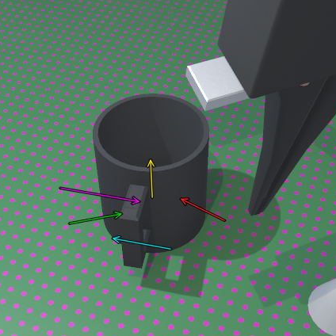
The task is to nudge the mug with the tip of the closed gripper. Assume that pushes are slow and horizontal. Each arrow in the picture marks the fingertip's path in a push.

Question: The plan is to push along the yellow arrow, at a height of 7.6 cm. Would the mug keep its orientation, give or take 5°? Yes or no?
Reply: Yes
